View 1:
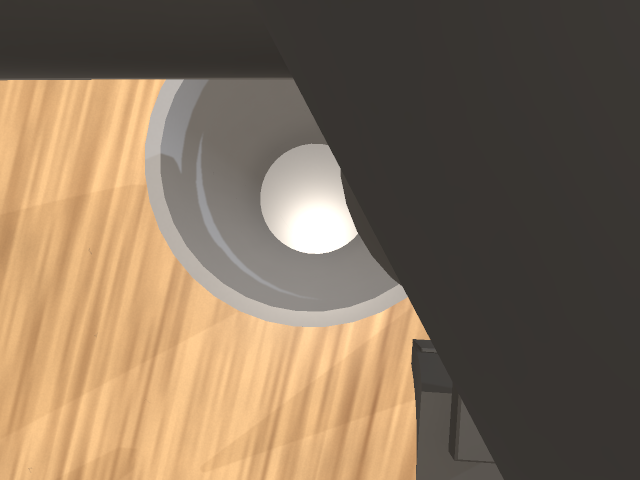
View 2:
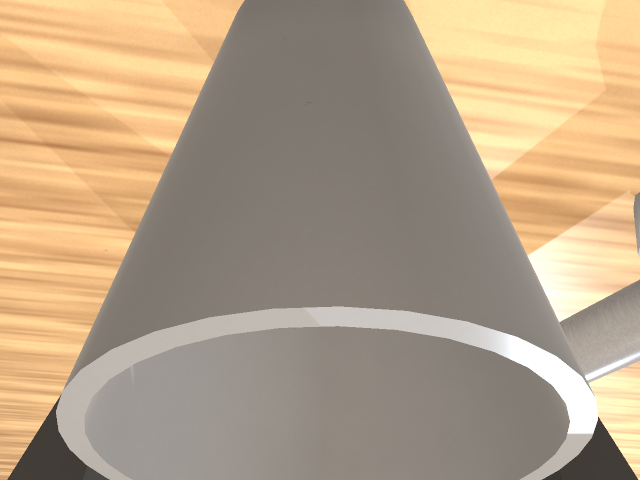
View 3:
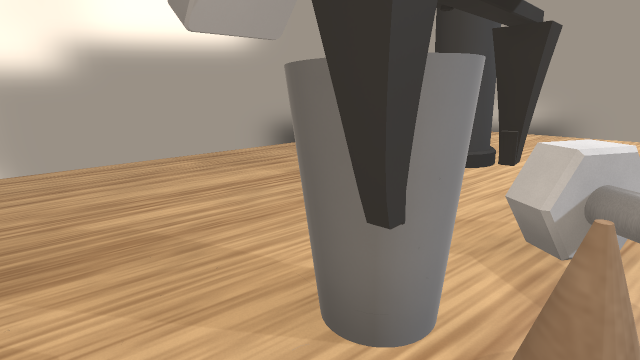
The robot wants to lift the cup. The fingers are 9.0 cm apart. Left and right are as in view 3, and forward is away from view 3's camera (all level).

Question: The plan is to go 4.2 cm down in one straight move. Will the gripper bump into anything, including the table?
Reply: Yes
